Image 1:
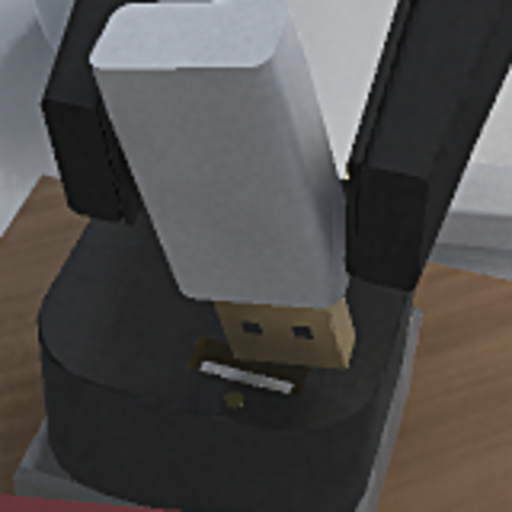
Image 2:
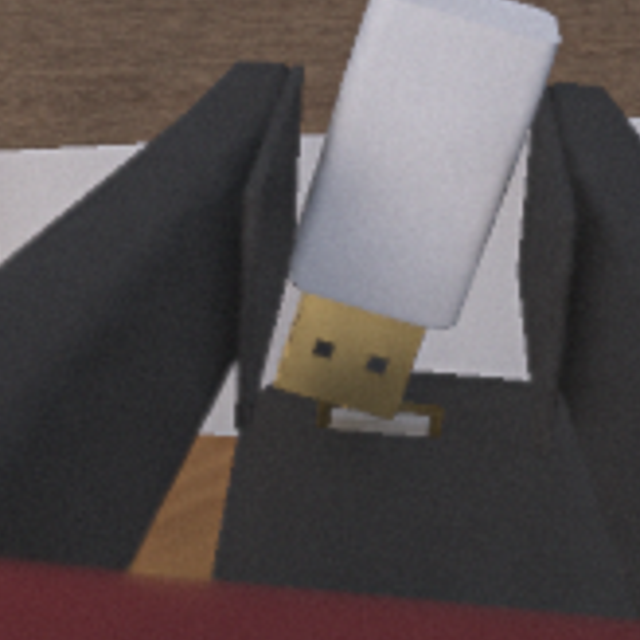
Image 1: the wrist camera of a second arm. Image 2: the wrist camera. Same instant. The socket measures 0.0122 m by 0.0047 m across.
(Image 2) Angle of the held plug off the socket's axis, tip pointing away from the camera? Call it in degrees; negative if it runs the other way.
-8
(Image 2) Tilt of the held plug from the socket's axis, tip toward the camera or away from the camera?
toward
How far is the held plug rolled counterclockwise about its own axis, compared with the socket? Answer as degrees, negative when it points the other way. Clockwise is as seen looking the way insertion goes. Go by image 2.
0
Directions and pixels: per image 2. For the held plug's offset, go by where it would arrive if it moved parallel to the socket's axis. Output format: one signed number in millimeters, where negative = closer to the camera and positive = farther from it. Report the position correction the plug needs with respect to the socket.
0.9
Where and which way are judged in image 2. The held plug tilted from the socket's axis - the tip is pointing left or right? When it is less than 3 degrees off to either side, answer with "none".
left
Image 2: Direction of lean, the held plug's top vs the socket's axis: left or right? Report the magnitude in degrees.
14 degrees right
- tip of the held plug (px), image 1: [294, 347]
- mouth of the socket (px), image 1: [248, 365]
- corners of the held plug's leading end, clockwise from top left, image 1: [246, 326], [356, 335], [346, 371], [234, 360]
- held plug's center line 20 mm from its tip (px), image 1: [249, 214]
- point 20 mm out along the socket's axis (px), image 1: [256, 222]
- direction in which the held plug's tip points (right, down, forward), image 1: [0.29, 0.71, 0.65]
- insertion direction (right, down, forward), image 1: [0.02, 0.77, 0.64]
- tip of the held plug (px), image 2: [334, 393]
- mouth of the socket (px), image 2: [379, 416]
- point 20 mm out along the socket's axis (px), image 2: [391, 249]
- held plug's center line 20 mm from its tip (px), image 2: [395, 216]
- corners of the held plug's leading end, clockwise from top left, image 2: [277, 363], [394, 397], [393, 423], [273, 388]
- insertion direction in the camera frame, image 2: [-0.02, 0.85, 0.53]
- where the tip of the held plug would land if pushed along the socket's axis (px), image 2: [333, 419]
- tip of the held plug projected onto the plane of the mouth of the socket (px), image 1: [293, 369]
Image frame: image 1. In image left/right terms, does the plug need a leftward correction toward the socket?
Yes
